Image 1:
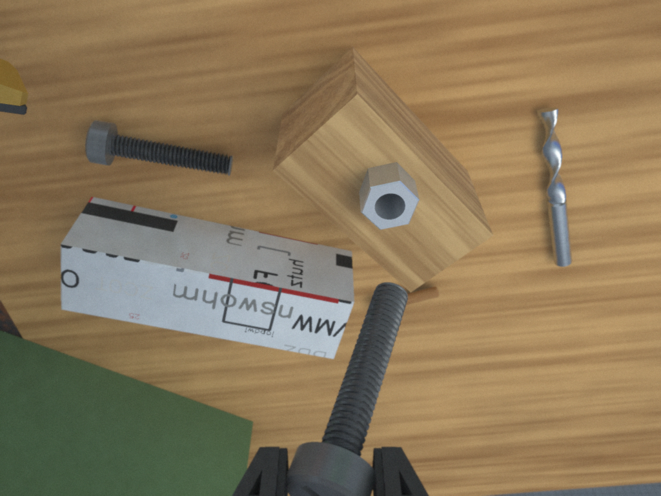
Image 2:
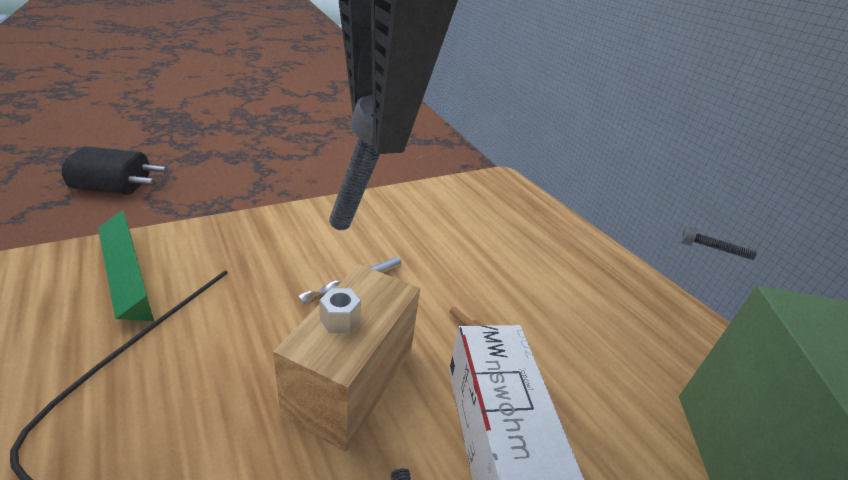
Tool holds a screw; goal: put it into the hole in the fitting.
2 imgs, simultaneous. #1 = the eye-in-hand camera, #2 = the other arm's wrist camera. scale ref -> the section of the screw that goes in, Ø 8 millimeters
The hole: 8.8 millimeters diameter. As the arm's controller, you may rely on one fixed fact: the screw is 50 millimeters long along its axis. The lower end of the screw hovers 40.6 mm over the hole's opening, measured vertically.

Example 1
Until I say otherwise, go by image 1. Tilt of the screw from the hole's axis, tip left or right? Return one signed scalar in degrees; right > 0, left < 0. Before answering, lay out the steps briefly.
Tip at (391, 293)
30 mm back along its center line: (355, 404)
If it were straight, that would be at (404, 394)
The difference has a component of 51.6 px left
At about 5.2 px/mm, that's 51.6 / 5.2 = 9.9 mm
Its rear end leans asin(9.9 / 30) = 19° that way, so its tip points right
So: 19

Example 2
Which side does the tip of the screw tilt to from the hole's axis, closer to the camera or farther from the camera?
Closer

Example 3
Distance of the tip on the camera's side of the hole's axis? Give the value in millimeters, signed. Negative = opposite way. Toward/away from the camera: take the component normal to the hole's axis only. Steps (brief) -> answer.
Image 1: tip at (391, 293), hole at (389, 206)
Image 2: tip at (339, 222), hole at (340, 299)
Let g be the gap along the axis, d the offset away from image 1's camera, and s the offset to the right in image 1
s ≈ -2.6 mm
In image 1 it looks 19.6 mm out along the axis: 0.52 g + 0.85 d + 0.01 s = 19.6
In image 2 it looks -0.6 mm across the axis (right is positive): 0.91 d - 0.4 s = -0.6
Solving: g = 40.7 mm, d = -1.8 mm
So: 1.8

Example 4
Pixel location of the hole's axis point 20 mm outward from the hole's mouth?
(396, 246)

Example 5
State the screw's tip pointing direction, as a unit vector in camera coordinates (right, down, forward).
[0.31, -0.68, 0.67]

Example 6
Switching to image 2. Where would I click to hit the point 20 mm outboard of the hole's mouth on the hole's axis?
(340, 262)

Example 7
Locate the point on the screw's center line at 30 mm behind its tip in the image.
(363, 161)

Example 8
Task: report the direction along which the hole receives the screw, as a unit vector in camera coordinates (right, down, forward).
[-0.10, 0.81, 0.58]

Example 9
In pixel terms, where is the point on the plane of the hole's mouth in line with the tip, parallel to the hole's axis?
(338, 305)

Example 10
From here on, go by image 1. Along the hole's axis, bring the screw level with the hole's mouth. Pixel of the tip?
(380, 202)
